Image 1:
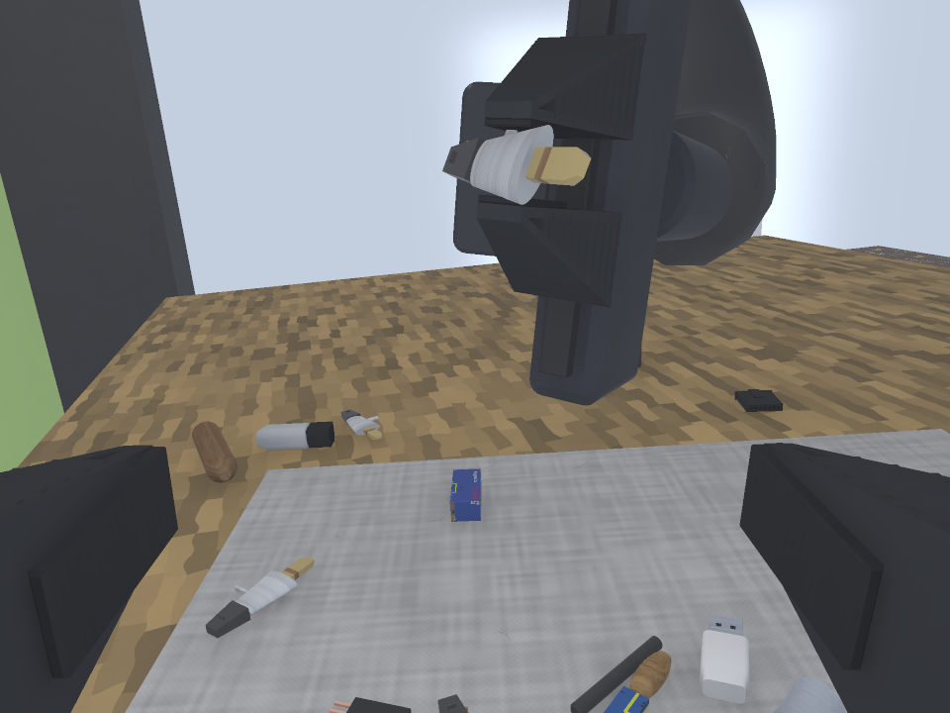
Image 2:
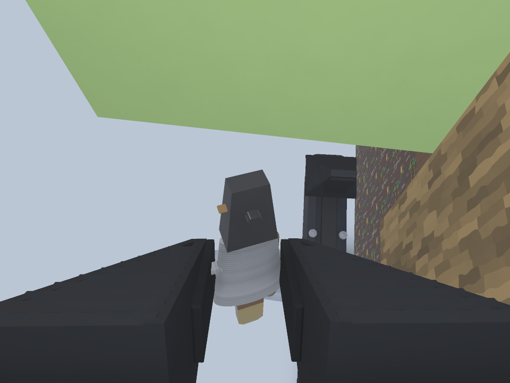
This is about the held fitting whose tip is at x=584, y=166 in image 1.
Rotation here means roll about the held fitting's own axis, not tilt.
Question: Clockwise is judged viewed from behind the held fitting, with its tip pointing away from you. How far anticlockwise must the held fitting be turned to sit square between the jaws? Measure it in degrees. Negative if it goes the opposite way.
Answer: -18
